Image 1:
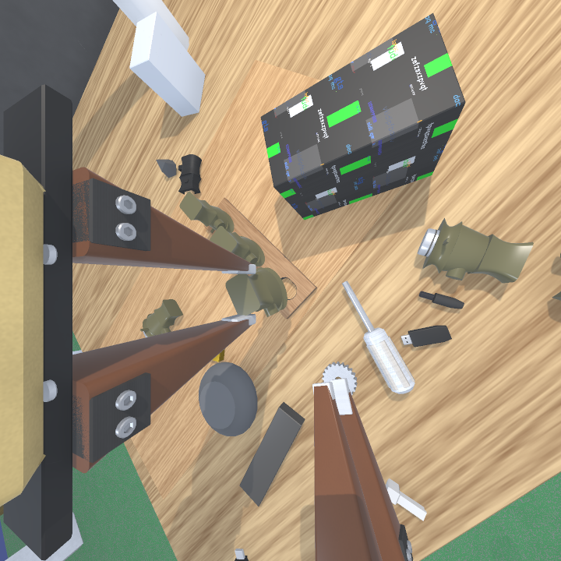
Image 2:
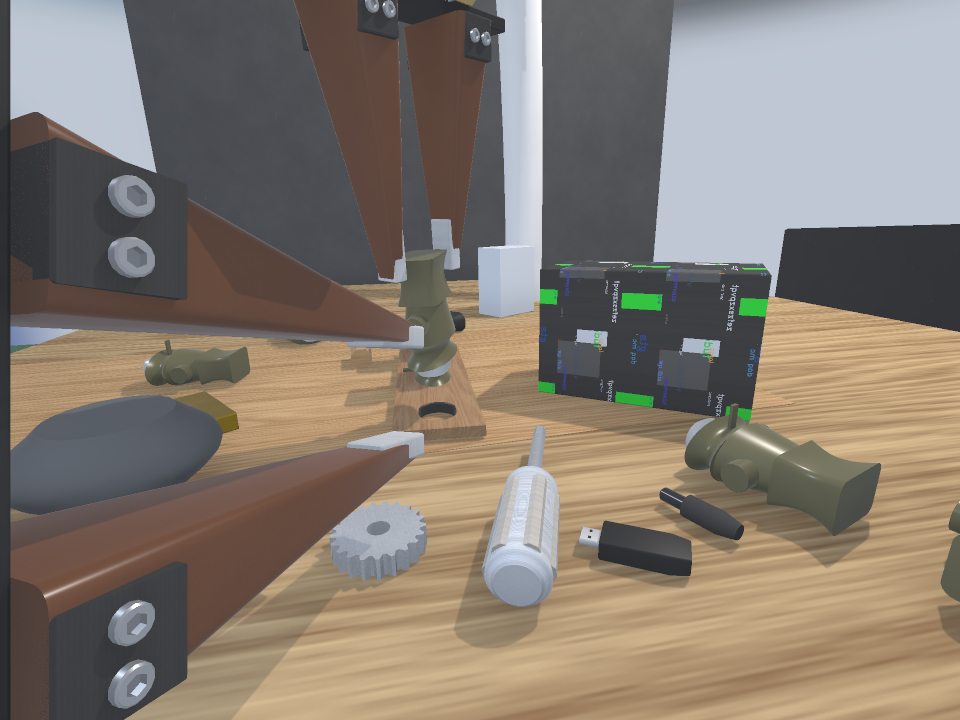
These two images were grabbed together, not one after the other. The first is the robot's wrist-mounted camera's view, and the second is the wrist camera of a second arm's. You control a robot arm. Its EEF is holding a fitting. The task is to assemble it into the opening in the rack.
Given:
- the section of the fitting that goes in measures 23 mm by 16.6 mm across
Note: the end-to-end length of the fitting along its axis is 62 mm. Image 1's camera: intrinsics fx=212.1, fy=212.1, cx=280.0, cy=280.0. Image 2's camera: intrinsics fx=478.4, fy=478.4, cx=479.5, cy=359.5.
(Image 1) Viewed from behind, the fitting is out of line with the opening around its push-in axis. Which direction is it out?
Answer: Clockwise

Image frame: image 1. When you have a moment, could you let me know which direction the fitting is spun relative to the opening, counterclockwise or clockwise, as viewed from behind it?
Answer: Clockwise

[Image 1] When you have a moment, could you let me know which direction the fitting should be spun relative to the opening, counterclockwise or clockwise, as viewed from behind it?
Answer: Counterclockwise

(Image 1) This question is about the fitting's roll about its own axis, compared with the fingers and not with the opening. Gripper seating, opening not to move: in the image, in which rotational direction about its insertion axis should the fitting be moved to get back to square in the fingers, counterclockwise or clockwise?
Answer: Clockwise

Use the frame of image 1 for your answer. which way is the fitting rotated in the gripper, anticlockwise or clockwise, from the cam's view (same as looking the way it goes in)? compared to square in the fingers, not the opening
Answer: anticlockwise

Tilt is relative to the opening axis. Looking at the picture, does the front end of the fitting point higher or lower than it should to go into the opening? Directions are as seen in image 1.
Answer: higher

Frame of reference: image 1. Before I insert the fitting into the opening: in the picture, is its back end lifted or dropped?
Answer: Dropped
